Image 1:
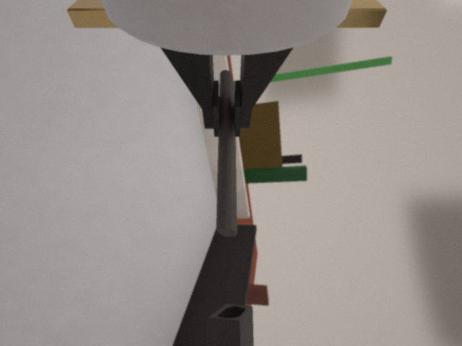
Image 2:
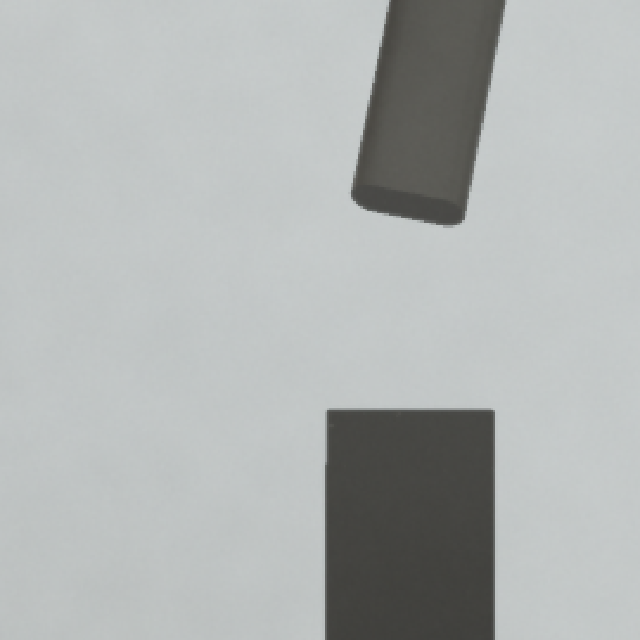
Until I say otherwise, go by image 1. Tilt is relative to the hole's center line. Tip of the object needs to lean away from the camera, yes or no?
Yes
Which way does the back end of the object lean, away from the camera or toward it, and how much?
Away from the camera, 11 degrees.
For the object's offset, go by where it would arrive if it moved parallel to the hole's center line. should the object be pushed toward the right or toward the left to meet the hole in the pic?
toward the right
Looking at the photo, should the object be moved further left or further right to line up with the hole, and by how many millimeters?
Further right, 1.8 mm
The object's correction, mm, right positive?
1.8 mm
